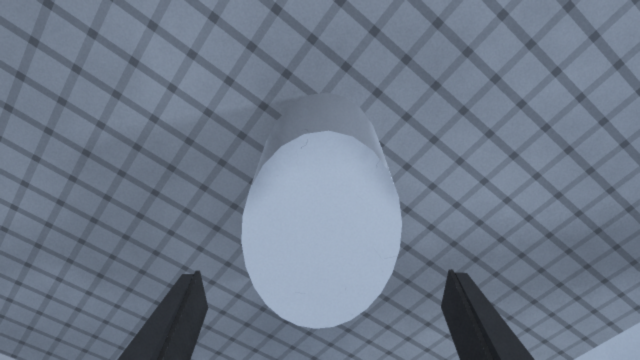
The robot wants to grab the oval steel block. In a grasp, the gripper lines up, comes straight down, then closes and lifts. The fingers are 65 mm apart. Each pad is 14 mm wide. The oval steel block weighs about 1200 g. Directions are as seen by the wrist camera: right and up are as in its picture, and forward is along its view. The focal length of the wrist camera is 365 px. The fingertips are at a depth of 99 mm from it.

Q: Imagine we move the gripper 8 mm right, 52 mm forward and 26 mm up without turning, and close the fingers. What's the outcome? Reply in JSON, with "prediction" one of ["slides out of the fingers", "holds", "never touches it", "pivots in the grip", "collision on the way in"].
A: {"prediction": "collision on the way in"}
